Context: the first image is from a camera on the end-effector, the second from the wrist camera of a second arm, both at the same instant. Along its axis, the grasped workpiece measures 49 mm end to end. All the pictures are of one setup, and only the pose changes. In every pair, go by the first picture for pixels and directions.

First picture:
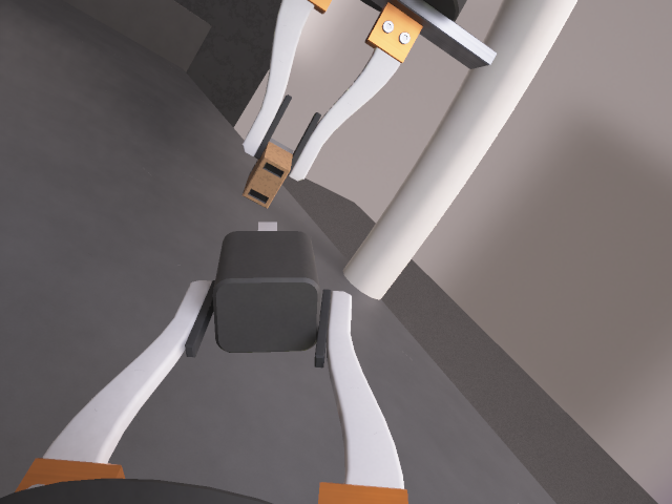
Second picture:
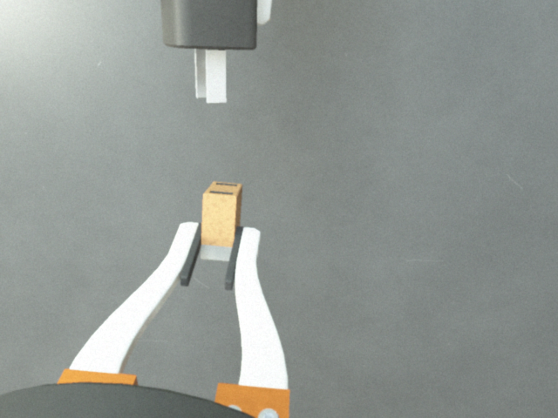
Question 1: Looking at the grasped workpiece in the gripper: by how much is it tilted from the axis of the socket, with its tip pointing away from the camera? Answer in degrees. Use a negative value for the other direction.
5
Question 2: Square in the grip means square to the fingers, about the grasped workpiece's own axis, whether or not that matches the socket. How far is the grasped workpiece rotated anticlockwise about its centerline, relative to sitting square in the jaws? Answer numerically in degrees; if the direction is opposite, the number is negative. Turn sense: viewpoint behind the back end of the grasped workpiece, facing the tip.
1
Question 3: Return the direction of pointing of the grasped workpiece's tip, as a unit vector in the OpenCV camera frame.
[-0.12, -0.44, 0.89]

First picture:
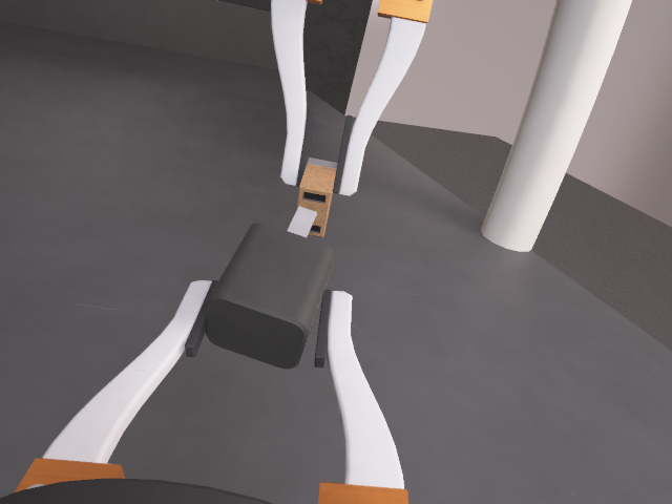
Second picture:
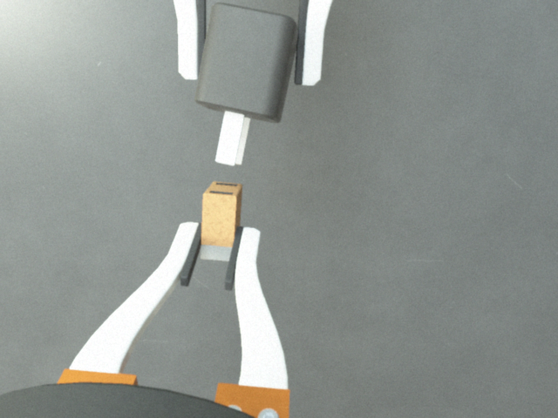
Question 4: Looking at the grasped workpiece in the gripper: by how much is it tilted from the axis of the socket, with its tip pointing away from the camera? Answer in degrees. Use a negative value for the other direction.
-9
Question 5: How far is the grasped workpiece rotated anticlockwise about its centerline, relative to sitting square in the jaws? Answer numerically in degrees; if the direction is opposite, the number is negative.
-10
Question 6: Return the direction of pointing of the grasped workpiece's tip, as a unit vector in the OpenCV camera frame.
[0.24, -0.65, 0.72]
